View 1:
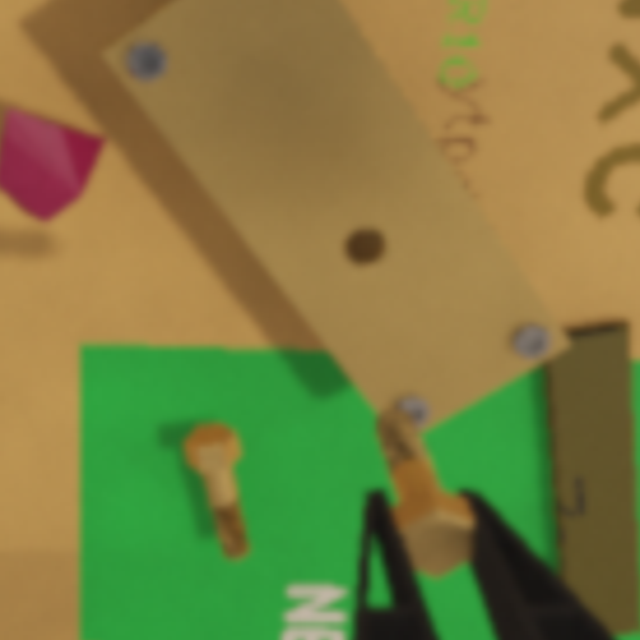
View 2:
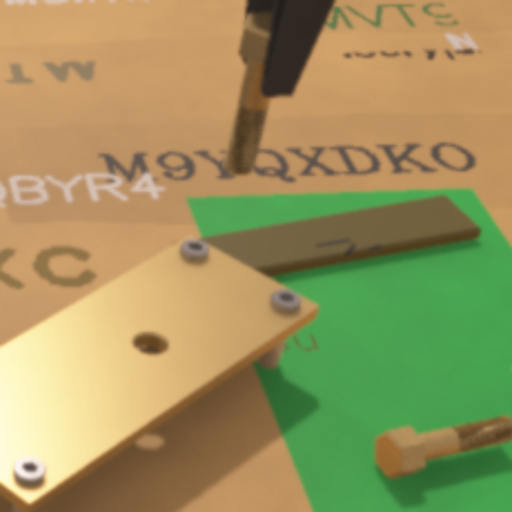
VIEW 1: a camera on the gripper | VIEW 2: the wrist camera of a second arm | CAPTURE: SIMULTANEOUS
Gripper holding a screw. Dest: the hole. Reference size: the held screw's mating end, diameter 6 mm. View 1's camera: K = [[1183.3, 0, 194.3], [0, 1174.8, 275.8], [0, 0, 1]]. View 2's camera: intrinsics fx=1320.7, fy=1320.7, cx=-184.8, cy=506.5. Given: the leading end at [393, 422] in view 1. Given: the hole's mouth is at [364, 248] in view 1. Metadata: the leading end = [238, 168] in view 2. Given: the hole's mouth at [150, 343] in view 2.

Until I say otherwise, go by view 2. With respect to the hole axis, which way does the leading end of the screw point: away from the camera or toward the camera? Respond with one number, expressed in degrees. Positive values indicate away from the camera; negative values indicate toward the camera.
-2
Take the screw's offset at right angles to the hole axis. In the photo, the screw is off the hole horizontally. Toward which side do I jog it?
The left side
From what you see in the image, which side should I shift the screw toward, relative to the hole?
The left
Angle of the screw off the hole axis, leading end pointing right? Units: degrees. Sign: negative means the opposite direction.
0
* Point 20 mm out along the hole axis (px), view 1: [381, 295]
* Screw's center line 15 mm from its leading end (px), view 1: [414, 480]
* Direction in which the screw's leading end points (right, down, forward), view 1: [-0.03, -0.41, 0.91]
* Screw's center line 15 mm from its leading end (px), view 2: [254, 97]
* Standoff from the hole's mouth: 44.0 mm
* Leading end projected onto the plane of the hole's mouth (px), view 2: [194, 343]
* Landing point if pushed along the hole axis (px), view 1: [355, 296]
